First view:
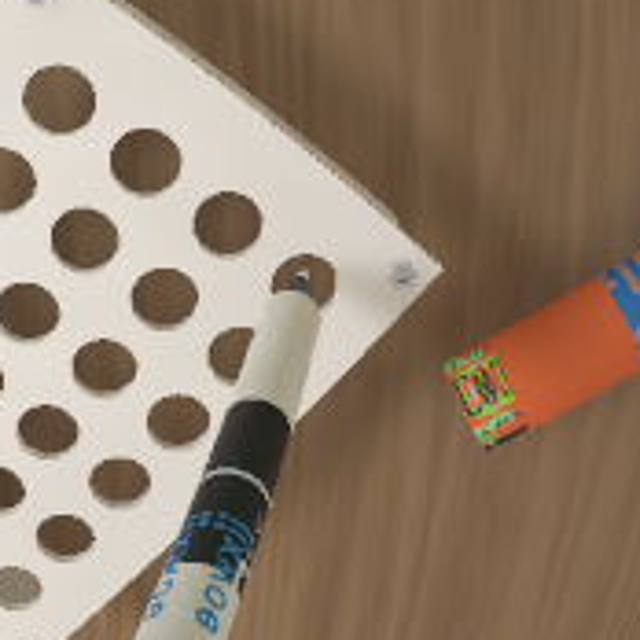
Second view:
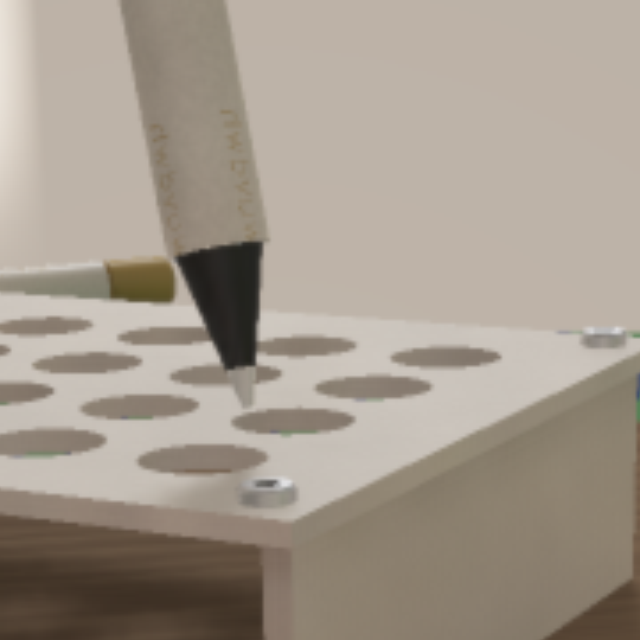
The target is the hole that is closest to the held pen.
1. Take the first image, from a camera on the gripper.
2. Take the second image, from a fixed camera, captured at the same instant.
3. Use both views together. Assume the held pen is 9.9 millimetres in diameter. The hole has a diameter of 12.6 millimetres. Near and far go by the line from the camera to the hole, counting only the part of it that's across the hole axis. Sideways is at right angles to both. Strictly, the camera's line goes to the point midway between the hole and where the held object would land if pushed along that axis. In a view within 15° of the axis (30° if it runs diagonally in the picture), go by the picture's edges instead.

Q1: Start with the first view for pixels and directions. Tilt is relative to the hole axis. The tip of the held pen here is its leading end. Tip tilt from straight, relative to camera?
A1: 2° toward the camera.
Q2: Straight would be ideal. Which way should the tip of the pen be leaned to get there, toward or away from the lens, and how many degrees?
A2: Away from the lens, 2°
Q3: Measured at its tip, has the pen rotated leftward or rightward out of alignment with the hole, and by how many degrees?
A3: Rightward, 16°
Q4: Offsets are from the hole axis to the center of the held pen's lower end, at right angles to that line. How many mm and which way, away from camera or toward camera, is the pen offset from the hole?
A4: 4.7 mm toward the camera.
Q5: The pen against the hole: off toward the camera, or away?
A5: toward the camera
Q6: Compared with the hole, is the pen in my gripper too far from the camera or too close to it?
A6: It's too close to the camera.
